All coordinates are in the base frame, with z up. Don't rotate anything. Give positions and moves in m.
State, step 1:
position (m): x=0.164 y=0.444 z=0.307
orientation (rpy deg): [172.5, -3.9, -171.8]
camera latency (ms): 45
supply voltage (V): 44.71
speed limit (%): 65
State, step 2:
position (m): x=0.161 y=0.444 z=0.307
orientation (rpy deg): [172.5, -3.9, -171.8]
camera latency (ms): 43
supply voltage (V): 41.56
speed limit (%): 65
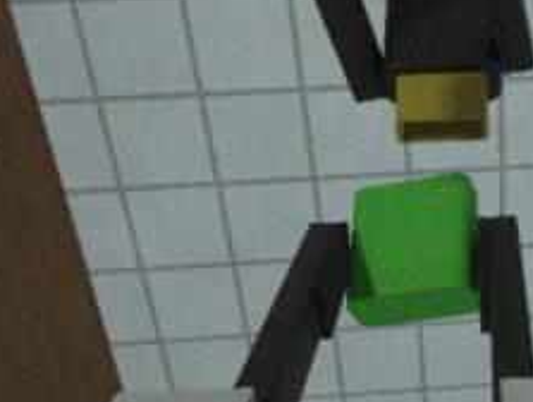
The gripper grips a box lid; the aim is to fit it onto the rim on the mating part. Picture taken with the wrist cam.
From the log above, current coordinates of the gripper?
x=0.161 y=0.444 z=0.307
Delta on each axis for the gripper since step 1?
x=-0.003 y=0.000 z=0.000
